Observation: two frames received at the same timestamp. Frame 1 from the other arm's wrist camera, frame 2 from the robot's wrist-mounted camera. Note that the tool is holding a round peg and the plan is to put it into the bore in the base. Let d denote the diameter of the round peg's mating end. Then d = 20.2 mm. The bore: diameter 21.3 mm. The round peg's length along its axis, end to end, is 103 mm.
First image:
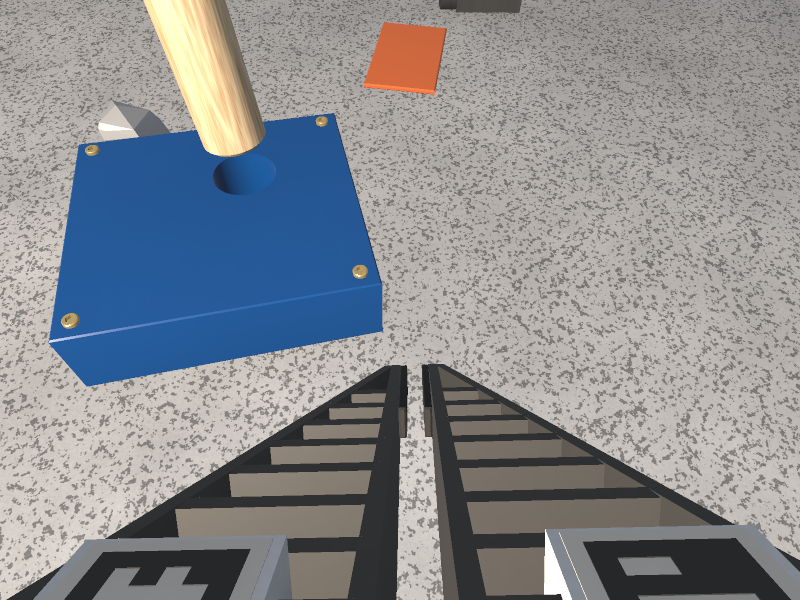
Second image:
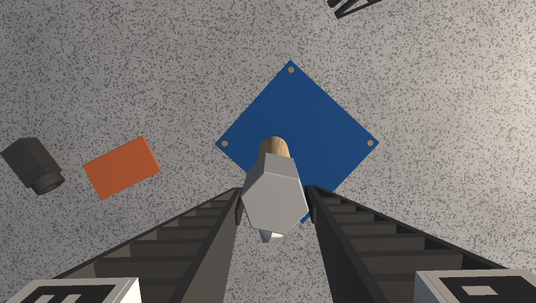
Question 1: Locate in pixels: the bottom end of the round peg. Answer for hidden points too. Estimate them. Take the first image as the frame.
(236, 141)
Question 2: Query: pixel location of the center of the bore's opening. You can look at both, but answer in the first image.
(244, 173)
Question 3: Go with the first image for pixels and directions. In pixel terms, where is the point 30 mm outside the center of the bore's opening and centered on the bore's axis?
(224, 96)
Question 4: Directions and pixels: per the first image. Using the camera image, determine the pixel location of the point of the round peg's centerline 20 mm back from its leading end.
(215, 83)
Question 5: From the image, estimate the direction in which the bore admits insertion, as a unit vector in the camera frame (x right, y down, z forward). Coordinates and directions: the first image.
[-0.02, 0.60, 0.80]
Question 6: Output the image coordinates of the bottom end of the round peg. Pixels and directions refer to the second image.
(273, 149)
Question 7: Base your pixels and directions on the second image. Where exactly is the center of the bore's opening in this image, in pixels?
(273, 148)
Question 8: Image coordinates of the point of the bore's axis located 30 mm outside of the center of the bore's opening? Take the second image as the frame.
(273, 151)
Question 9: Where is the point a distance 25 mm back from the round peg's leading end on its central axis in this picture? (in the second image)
(274, 157)
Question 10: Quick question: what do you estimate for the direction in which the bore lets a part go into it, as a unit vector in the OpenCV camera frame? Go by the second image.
[0.02, -0.07, 1.00]
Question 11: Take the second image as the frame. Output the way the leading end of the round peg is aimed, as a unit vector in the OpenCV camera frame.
[0.02, -0.21, 0.98]
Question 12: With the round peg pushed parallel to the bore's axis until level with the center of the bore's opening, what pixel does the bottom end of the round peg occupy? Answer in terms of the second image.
(273, 148)
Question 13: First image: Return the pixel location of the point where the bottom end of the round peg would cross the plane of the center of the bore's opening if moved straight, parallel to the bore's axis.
(244, 173)
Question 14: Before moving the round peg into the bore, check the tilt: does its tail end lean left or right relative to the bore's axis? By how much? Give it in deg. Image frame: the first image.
4.9 deg left
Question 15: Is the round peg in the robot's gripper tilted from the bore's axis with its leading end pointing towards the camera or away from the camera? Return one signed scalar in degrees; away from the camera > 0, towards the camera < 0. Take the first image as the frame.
-6.2
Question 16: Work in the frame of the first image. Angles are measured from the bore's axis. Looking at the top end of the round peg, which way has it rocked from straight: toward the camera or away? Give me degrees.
Away from the camera, 6.2°
